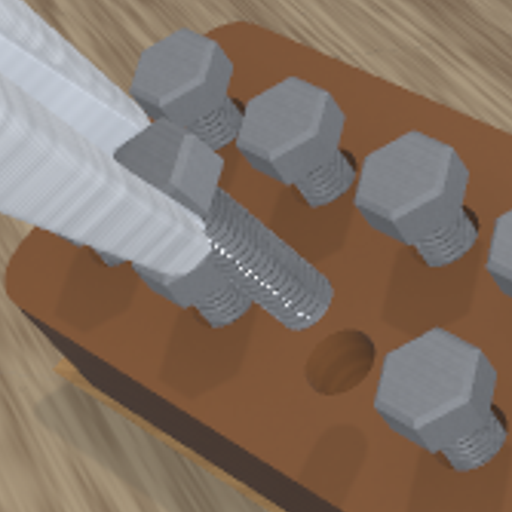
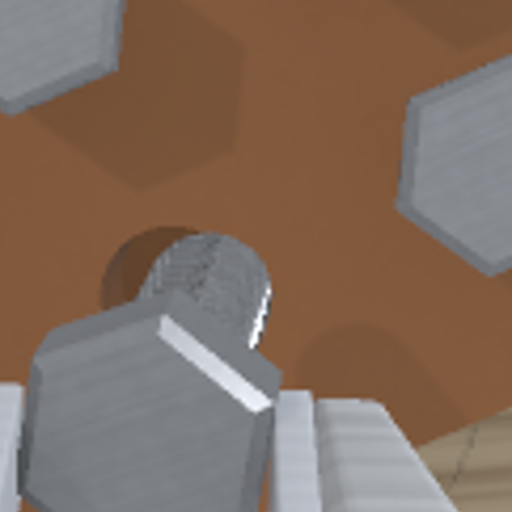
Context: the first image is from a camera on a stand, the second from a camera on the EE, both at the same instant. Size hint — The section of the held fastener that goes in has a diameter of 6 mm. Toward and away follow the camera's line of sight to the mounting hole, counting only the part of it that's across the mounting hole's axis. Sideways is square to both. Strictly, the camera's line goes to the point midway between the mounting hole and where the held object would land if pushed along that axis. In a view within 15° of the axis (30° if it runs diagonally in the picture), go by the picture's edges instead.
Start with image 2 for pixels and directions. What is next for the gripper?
Swing the held fastener's back end 4° to the right and 10° toward the top of the picture, pivoting on its tip. Move the held fastener 3 mm to the left and 1 mm toward the bottom of the picture. Then slide it straight in.
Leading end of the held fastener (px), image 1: (308, 303)
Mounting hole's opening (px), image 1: (339, 362)
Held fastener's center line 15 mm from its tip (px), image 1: (208, 220)
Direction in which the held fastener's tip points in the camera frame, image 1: [0.60, 0.48, 0.64]
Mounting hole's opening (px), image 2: (172, 297)
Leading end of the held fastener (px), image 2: (211, 291)
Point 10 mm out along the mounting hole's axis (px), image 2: (158, 315)
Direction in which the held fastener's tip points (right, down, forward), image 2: [0.10, -0.21, 0.97]
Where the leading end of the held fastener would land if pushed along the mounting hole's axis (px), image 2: (222, 271)
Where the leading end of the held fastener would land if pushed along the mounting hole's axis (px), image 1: (361, 372)
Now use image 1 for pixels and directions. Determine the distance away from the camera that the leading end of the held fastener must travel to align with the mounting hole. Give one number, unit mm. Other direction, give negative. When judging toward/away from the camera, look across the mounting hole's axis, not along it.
3
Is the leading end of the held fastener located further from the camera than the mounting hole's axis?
No
